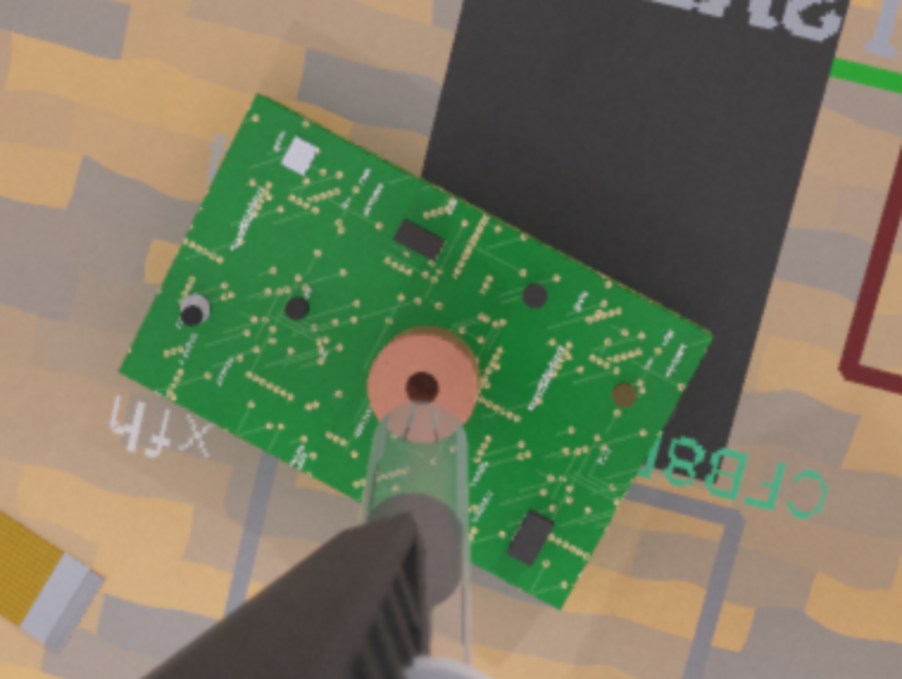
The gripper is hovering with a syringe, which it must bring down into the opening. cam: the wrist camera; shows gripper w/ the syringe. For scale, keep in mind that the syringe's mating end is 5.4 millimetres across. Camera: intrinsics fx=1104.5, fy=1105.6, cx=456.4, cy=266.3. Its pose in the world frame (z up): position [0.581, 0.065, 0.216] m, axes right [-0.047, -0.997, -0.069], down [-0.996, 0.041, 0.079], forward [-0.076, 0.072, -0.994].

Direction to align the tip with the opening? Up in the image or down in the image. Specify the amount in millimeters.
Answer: up, 0.5 mm
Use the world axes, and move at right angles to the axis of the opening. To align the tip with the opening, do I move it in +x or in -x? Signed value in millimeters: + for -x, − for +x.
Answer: -0.6
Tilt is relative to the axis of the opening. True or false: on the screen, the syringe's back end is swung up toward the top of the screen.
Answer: False
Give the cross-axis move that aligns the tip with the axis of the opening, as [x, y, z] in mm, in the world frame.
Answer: [0.6, 2.0, 0.0]
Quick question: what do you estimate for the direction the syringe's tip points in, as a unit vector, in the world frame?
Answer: [0.17, 0.06, -0.98]
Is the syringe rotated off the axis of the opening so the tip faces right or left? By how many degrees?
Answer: left, 4°
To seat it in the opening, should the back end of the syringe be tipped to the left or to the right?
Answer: left
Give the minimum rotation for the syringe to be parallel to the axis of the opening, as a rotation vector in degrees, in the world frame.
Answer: [-3, 10, 0]
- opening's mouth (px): (422, 388)
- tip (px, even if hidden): (422, 413)
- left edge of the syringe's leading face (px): (409, 414)
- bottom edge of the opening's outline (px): (422, 405)
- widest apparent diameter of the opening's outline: 34 px
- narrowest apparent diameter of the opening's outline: 33 px
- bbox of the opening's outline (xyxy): [405, 371, 438, 405]
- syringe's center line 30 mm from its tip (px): (415, 497)
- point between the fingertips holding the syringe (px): (411, 616)
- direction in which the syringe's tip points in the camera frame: [0.00, -0.25, 0.97]
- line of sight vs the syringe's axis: 22°
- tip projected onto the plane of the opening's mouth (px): (433, 391)
